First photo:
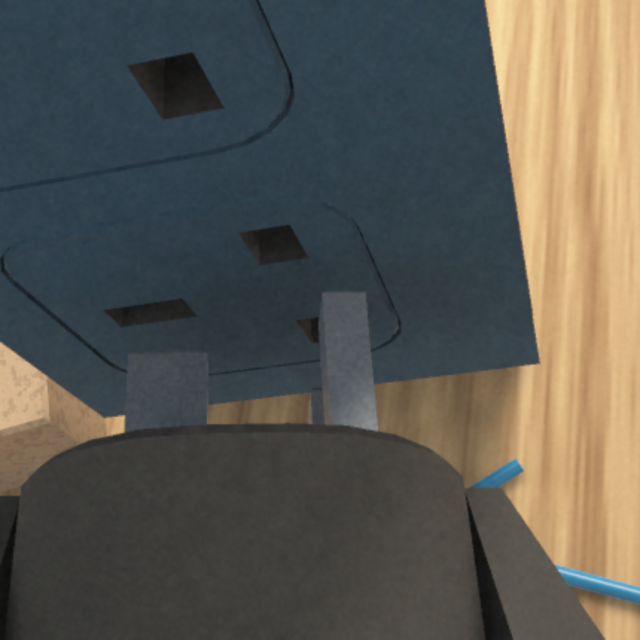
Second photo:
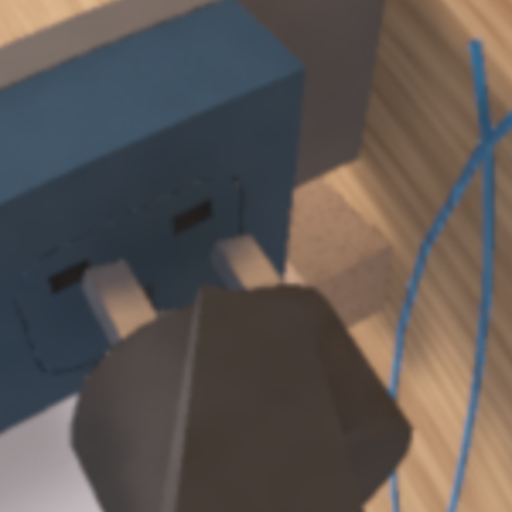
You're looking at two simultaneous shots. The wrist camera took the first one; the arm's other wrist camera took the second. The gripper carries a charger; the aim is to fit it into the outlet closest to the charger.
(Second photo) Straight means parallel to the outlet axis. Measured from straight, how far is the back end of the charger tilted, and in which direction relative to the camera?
1.9°, toward the camera

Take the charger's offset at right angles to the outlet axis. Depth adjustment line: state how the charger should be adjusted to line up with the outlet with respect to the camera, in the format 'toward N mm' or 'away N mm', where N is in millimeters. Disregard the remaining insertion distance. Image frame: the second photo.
away 2.6 mm

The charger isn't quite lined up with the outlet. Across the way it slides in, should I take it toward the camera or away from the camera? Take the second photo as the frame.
away

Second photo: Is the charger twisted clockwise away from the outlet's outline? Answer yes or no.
Yes

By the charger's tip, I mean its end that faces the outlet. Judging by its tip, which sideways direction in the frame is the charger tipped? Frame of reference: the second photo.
Right

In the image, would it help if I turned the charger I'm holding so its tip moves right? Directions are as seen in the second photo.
No
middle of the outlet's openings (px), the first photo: (216, 303)
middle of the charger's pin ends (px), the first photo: (241, 355)
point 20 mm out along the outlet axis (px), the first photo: (217, 492)
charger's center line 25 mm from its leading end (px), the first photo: (245, 611)
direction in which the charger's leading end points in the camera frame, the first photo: [-0.03, -0.82, 0.57]
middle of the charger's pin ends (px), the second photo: (155, 297)
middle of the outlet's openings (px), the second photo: (137, 279)
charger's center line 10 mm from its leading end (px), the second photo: (182, 345)
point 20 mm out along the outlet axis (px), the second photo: (198, 370)
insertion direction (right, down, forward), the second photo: [-0.49, -0.75, 0.45]
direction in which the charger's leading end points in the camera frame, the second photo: [-0.42, -0.77, 0.47]
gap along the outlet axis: 6.3 mm
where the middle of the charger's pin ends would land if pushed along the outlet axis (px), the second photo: (136, 270)
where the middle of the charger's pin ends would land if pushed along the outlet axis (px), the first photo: (240, 300)

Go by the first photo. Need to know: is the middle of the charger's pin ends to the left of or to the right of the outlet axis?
right

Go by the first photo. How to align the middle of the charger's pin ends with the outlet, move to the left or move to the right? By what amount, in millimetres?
left, 2.6 mm
